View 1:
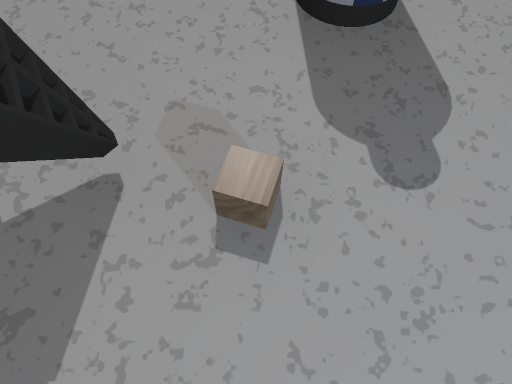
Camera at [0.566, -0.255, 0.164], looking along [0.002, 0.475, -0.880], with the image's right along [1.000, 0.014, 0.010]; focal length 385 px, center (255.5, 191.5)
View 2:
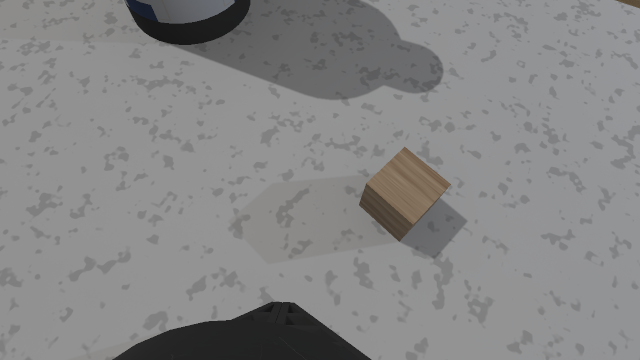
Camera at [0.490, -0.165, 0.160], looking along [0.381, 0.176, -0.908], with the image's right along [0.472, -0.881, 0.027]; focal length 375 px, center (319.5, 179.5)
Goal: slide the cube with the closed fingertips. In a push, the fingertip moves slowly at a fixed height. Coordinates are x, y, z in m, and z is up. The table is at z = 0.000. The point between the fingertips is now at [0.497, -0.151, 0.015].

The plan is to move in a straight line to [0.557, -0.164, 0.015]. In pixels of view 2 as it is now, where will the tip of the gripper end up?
[381, 197]

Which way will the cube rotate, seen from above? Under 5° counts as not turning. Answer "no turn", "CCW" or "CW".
CW

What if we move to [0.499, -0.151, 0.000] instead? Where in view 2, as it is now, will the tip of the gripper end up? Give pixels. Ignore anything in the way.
[287, 314]

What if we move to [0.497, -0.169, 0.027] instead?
[328, 339]

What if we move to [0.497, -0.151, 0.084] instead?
[260, 283]

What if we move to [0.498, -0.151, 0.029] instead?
[281, 308]
